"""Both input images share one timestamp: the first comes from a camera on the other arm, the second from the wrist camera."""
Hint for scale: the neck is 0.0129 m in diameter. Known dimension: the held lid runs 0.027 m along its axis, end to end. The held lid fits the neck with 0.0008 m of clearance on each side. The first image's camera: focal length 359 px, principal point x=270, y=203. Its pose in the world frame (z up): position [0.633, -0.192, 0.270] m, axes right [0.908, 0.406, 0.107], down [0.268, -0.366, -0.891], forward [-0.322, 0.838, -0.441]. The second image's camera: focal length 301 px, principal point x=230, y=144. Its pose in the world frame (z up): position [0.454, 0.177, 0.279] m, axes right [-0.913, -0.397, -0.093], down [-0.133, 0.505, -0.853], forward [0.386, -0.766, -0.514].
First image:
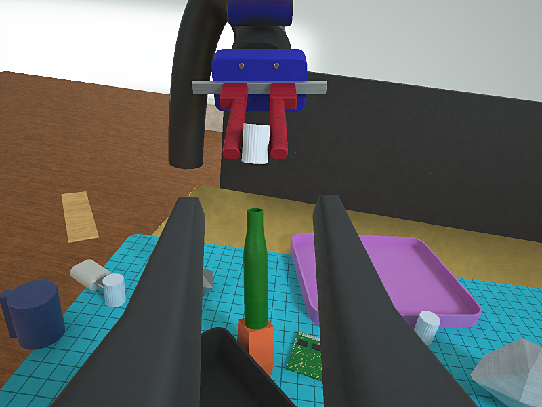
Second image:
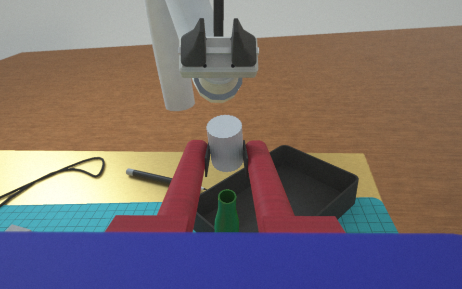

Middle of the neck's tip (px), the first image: x=254, y=210
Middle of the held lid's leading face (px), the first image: x=254, y=162
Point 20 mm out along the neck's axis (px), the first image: x=254, y=184
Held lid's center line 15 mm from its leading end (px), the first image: x=255, y=142
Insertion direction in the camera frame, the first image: [0.00, 0.97, 0.23]
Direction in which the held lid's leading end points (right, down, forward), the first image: [-0.08, 0.97, 0.22]
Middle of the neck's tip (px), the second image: x=227, y=196
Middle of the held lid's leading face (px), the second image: x=227, y=160
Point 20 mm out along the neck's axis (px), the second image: x=227, y=178
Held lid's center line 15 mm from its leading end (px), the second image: x=225, y=142
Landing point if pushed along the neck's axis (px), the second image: x=227, y=196
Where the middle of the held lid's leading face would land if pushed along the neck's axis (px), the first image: x=255, y=210

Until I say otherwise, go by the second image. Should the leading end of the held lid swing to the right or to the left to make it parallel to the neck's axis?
Left

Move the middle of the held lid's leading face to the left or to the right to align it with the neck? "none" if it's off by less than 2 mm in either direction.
none
